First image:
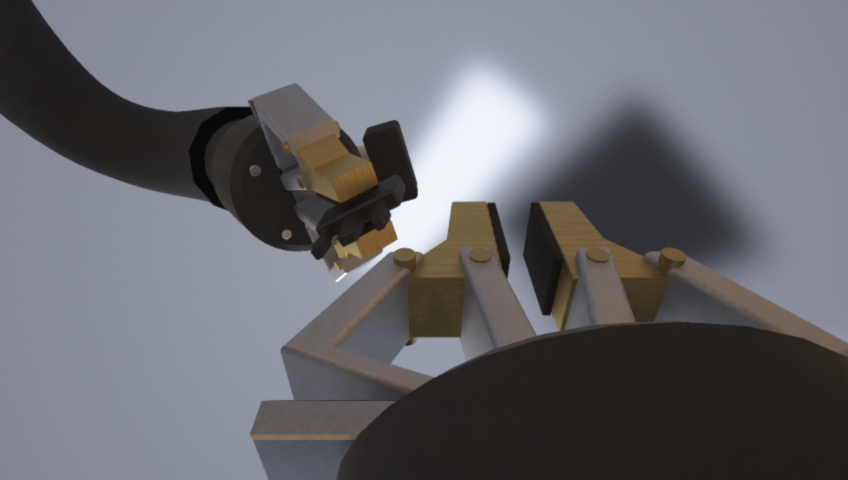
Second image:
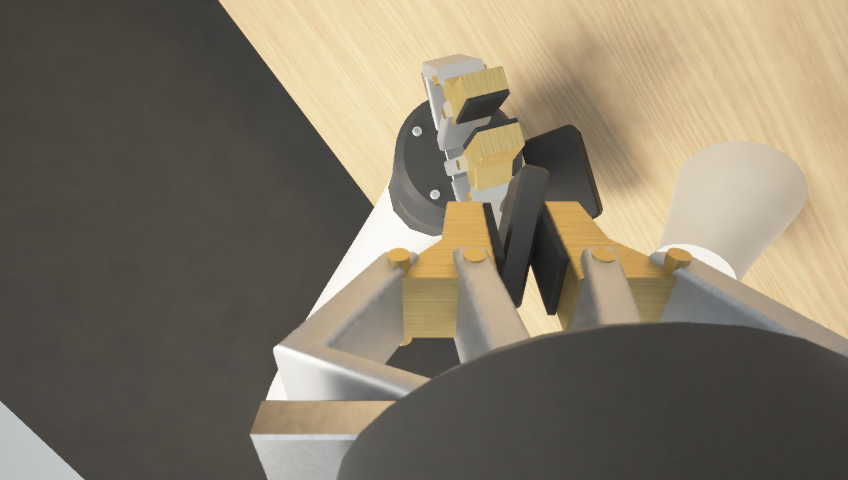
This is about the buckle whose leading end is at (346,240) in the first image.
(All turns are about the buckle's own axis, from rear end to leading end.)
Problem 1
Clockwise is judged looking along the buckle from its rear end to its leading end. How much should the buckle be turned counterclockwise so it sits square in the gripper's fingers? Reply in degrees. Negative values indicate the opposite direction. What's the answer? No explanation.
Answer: 14
